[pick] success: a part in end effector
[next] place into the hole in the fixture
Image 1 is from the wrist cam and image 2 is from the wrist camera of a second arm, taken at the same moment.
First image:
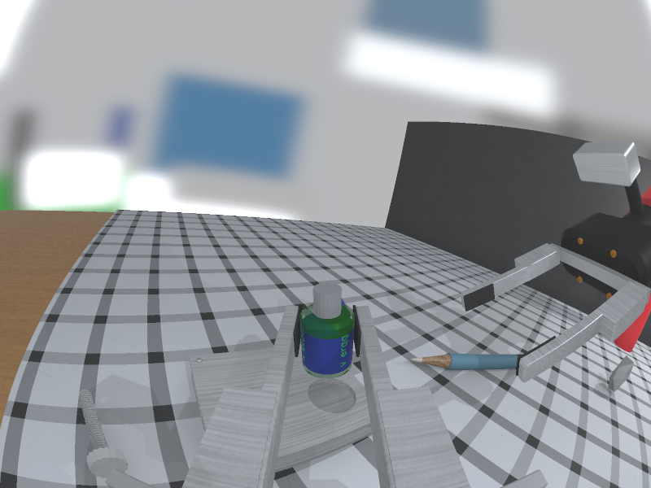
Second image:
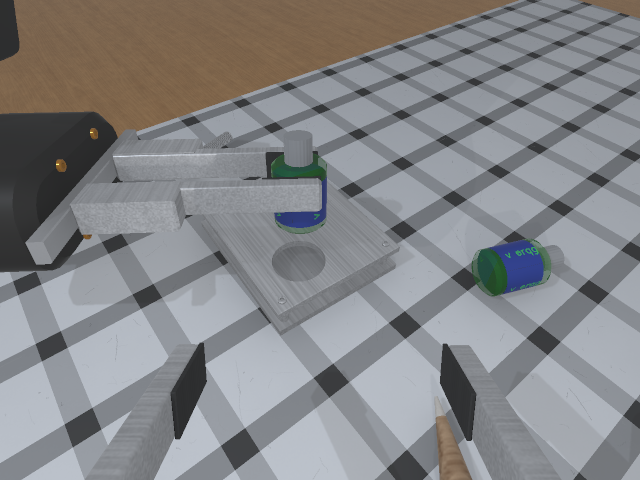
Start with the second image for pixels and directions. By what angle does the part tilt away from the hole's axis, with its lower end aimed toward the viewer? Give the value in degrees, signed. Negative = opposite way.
12
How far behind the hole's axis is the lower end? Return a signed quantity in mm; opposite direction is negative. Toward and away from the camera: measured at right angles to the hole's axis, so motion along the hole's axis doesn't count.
7.2
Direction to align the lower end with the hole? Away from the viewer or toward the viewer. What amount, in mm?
toward, 7.2 mm
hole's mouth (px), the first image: [332, 394]
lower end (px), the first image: [327, 364]
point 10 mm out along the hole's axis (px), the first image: [336, 382]
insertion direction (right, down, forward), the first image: [-0.20, 0.95, 0.24]
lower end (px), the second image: [300, 221]
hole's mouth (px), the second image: [298, 260]
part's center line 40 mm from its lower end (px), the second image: [298, 144]
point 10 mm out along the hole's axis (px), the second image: [298, 247]
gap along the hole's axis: 20.5 mm
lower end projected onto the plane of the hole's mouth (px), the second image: [301, 249]
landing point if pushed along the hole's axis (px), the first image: [319, 390]
